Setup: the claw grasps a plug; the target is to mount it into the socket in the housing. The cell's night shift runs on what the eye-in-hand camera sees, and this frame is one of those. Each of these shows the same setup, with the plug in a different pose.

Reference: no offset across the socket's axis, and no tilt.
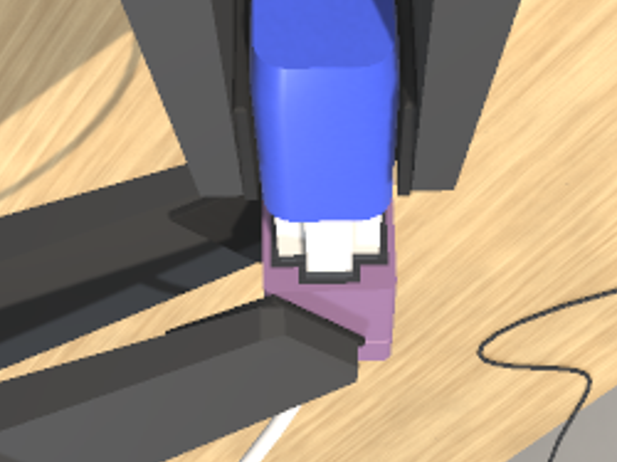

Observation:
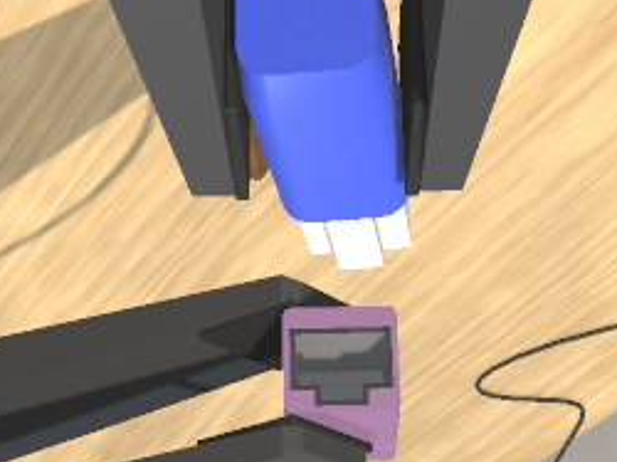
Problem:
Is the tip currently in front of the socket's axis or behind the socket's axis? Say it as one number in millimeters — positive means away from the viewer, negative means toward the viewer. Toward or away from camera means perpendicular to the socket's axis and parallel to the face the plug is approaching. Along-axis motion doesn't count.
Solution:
+5.3
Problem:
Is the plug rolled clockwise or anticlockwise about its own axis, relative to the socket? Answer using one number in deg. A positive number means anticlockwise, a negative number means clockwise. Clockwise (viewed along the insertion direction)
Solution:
0
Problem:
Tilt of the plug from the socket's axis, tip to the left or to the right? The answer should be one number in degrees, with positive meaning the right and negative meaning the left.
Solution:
+7
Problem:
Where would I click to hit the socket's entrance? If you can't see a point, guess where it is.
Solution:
(340, 358)
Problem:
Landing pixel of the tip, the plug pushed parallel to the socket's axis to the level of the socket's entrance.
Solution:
(358, 321)
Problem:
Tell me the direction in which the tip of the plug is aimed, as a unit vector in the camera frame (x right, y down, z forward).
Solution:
[0.12, 0.43, 0.89]
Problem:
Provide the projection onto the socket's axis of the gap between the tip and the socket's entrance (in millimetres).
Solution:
29.7 mm
